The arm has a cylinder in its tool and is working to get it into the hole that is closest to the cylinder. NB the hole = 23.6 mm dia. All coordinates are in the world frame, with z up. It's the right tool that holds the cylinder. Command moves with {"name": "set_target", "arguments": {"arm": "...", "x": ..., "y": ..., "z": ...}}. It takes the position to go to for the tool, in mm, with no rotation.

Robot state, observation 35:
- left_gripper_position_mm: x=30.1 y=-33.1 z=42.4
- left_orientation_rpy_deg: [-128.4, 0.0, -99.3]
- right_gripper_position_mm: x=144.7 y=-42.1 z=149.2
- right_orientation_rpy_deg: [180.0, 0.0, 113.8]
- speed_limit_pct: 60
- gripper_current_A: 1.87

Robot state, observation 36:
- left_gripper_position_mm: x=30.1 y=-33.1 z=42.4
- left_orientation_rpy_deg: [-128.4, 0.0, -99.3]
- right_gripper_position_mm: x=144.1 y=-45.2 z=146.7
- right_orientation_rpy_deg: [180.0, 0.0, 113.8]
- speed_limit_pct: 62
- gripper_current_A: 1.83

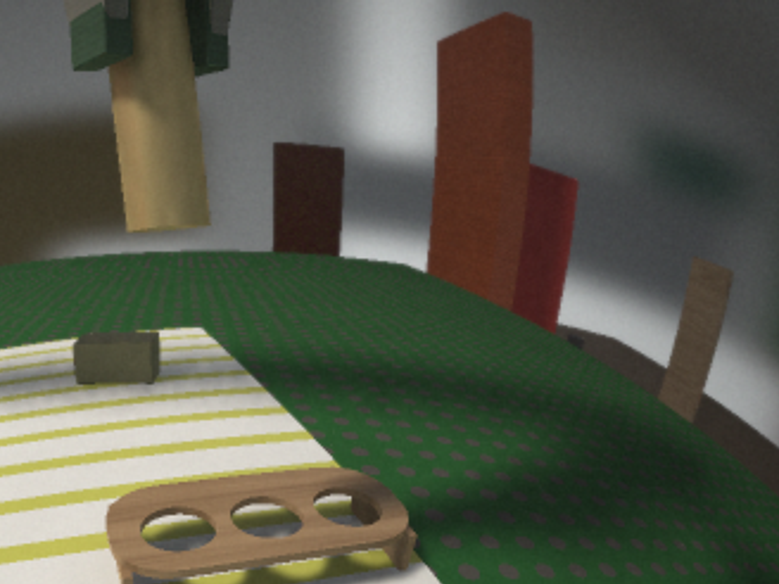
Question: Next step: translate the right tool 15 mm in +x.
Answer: {"name": "set_target", "arguments": {"arm": "right", "x": 159.1, "y": -45.2, "z": 146.7}}
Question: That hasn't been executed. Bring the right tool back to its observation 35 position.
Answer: {"name": "set_target", "arguments": {"arm": "right", "x": 144.7, "y": -42.1, "z": 149.2}}
